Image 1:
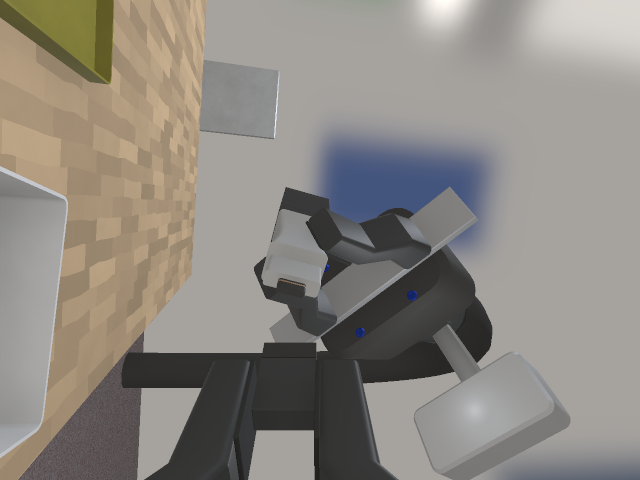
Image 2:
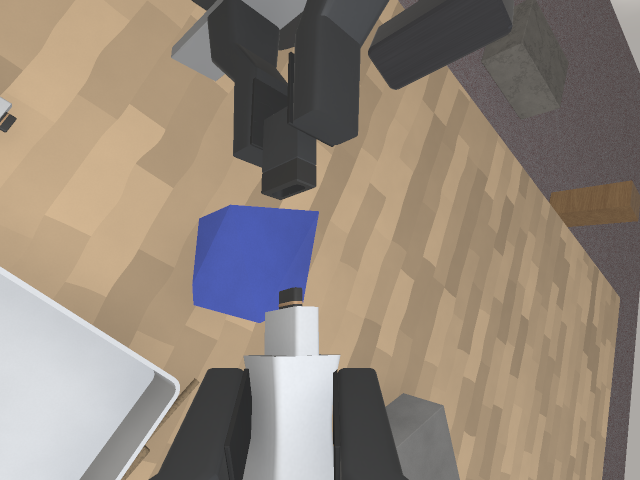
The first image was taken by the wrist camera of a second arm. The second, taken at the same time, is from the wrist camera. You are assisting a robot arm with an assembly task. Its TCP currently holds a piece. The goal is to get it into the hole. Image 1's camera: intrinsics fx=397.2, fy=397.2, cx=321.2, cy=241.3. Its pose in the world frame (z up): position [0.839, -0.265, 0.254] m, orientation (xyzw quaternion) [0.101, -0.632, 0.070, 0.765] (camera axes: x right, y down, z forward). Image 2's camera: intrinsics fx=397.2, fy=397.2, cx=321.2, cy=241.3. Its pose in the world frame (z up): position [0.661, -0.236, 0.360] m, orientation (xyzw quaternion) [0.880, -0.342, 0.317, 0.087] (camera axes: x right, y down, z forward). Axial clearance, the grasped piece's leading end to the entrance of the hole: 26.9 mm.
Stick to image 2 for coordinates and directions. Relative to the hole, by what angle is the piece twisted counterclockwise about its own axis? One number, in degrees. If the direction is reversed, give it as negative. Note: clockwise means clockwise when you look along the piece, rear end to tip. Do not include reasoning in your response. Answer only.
16
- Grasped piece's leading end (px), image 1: (290, 292)

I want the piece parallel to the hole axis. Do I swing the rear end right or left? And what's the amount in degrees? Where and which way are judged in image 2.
Left, 1°

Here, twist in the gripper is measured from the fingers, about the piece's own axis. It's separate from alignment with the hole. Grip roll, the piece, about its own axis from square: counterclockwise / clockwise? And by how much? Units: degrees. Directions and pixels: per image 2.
Clockwise, 31°
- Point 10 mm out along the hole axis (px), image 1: (293, 329)
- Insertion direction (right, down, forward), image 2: [0.00, -0.97, 0.25]

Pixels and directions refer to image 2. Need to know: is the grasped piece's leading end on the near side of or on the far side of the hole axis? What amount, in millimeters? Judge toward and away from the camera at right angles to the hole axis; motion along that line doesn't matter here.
Far side, 3.5 mm

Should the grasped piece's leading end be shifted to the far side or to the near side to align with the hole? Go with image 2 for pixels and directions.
Near side
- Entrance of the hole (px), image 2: (288, 191)
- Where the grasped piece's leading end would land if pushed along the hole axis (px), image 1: (283, 343)
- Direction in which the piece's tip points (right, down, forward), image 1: [-0.01, 0.44, -0.90]
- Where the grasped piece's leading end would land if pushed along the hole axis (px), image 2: (291, 195)
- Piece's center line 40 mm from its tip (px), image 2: (289, 453)
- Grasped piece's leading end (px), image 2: (290, 289)
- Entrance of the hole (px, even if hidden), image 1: (290, 351)
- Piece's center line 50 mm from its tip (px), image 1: (299, 232)
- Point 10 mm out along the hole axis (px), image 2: (287, 225)
